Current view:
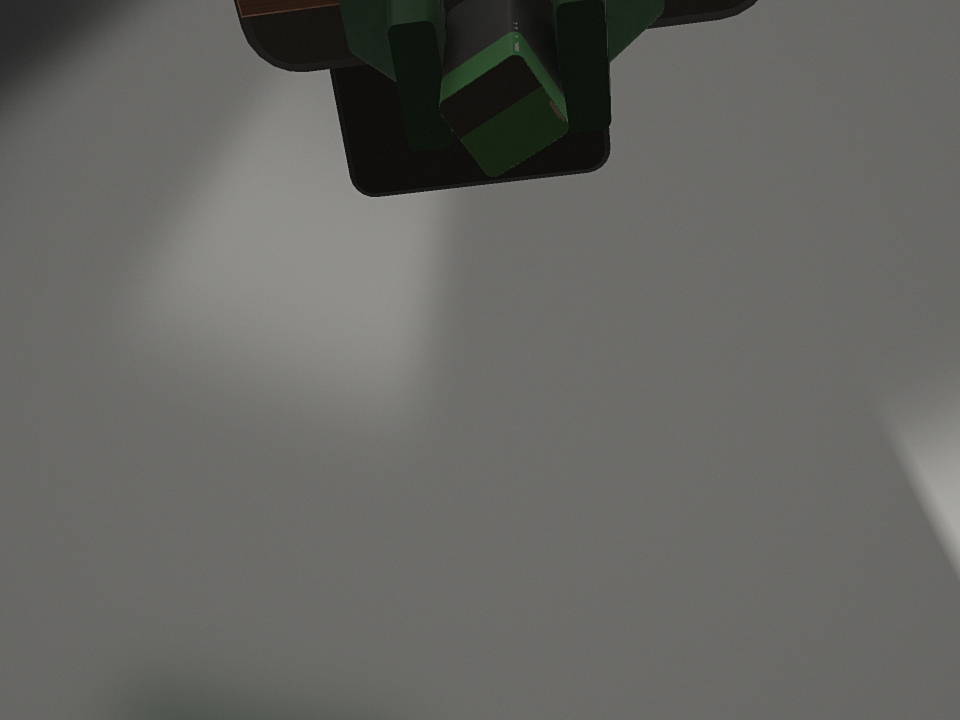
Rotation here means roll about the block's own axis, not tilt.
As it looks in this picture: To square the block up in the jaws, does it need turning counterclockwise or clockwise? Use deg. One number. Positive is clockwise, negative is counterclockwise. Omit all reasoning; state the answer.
27
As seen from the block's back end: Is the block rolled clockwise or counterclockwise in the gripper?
Clockwise
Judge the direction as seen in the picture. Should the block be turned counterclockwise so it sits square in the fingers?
No
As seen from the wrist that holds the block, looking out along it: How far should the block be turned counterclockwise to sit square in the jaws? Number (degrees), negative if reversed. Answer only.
27
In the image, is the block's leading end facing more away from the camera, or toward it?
Toward
